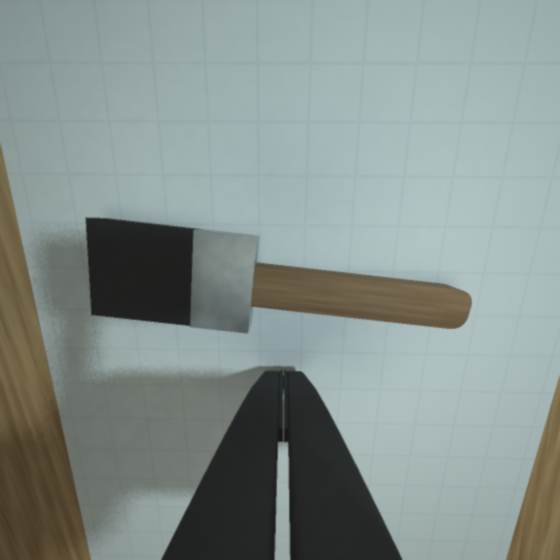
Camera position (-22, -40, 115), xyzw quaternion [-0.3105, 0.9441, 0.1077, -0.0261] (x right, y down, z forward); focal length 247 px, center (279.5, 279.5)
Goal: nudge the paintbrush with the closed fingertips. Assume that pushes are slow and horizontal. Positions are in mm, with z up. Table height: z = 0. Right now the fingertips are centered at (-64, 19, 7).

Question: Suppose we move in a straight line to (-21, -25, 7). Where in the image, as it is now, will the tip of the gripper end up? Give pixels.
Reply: (262, 251)

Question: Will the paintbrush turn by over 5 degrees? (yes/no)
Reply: yes
